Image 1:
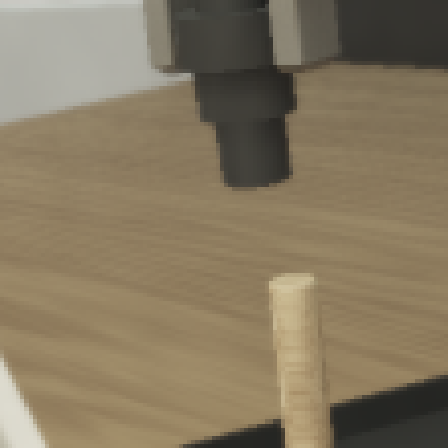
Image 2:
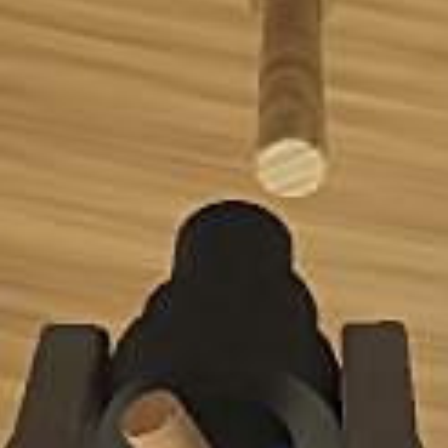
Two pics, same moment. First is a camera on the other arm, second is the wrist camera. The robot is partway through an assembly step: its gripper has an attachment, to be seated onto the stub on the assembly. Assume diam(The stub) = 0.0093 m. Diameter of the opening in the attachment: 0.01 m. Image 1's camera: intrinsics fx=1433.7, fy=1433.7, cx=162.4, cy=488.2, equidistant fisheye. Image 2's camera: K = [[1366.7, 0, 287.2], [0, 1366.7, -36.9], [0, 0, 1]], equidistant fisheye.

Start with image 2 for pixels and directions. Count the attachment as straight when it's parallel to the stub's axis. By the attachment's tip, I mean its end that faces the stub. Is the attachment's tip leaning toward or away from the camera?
It's leaning toward the camera.
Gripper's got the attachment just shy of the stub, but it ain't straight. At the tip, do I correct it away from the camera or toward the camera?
Away
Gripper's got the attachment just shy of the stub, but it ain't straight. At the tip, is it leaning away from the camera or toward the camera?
Toward
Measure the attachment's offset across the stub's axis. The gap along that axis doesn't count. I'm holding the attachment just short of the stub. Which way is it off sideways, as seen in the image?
Left.
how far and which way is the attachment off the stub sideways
6.1 mm left
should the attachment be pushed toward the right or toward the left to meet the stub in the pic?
toward the right
